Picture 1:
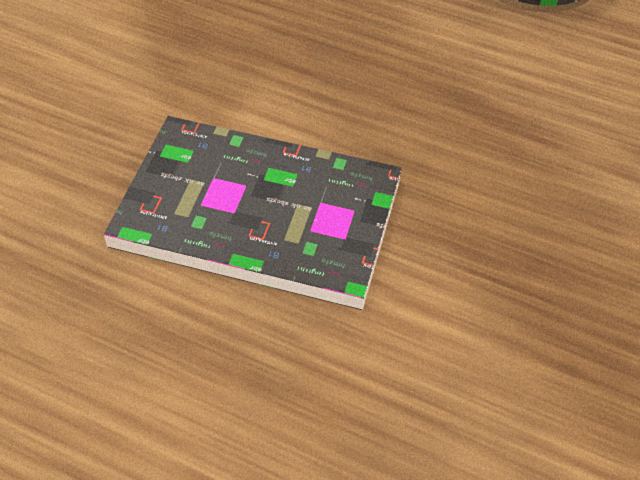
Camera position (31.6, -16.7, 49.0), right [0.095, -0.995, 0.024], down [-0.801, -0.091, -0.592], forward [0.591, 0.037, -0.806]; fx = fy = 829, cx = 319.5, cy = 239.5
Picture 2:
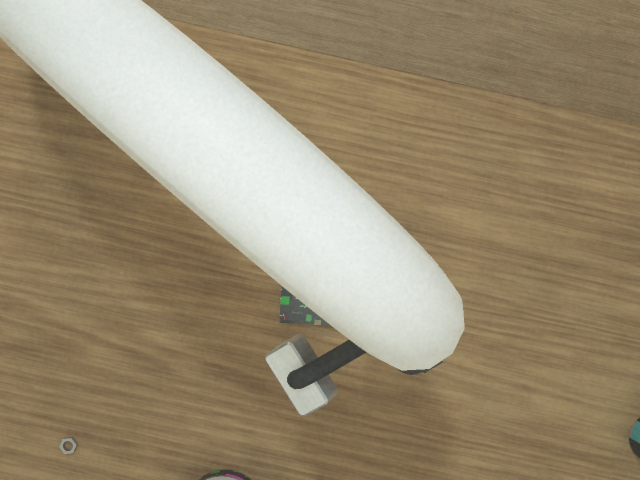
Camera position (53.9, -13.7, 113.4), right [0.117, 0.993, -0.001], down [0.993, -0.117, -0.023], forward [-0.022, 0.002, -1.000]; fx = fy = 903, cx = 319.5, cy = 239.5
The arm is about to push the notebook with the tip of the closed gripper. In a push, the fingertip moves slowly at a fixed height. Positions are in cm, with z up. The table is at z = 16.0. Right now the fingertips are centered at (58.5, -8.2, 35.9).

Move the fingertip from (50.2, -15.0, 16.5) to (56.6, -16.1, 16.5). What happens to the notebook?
It slides, and turns counterclockwise by about 30° (seen from above).
